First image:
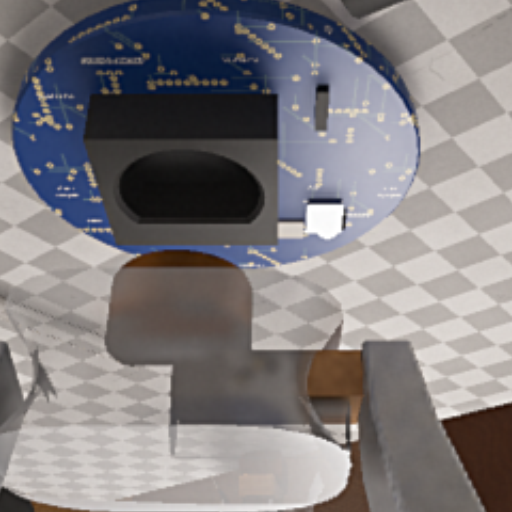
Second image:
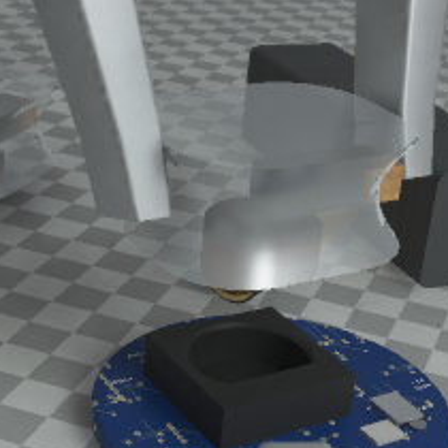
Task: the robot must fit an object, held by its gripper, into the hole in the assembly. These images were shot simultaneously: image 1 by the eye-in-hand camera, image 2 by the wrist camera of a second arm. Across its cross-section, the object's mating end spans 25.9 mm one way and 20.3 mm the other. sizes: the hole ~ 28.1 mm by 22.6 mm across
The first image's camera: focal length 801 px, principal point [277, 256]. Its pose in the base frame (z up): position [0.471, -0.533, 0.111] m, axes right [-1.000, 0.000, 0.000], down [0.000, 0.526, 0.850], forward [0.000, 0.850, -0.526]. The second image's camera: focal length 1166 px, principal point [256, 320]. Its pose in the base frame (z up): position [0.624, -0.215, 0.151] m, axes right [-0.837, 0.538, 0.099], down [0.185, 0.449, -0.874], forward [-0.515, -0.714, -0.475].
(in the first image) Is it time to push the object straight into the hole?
Yes. It's lined up and straight, so push it straight in.
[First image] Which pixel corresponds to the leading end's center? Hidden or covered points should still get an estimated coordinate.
[183, 284]
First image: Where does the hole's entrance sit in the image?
[189, 197]
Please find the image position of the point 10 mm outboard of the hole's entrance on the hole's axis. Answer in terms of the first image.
[186, 239]
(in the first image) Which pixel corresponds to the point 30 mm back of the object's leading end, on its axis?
[172, 441]
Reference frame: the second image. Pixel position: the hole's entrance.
[249, 353]
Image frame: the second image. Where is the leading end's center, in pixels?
[257, 274]
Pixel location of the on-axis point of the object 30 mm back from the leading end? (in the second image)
[272, 147]
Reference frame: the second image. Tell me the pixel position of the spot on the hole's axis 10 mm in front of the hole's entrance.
[254, 315]
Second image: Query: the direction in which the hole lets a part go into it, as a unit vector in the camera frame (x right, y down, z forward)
[-0.10, 0.87, 0.47]
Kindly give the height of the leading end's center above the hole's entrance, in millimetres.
20 mm
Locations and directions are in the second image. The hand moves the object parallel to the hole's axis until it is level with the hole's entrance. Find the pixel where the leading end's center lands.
[249, 352]
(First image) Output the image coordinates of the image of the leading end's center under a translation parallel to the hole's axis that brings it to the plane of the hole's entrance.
[189, 196]
